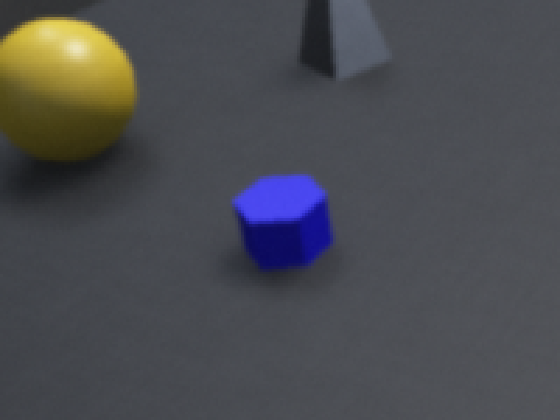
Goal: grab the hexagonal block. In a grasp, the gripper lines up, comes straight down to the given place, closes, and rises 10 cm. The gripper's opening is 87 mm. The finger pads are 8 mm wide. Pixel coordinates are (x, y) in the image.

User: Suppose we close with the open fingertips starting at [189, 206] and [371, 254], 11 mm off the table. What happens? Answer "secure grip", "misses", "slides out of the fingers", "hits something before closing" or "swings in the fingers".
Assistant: secure grip
